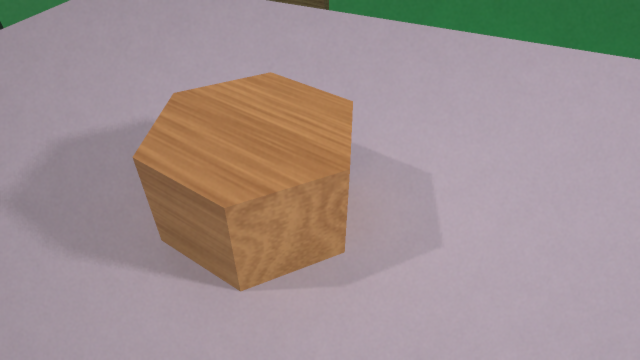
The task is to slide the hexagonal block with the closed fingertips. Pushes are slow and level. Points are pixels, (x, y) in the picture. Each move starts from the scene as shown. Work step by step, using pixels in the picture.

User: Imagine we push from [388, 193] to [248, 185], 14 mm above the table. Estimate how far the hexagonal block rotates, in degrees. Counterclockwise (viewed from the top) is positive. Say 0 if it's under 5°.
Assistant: Center of mass: [257, 170]
Looking along the push, its line passes 1 mm left of the center of mass.
That leaves almost no lever to turn it.
Answer: 0

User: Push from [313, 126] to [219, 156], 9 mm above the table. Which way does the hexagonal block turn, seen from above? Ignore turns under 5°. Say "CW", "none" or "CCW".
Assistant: Center of mass: [257, 170]
Looking along the push, its line passes 33 mm right of the center of mass.
Pushing on the right turns it counterclockwise.
Answer: CCW
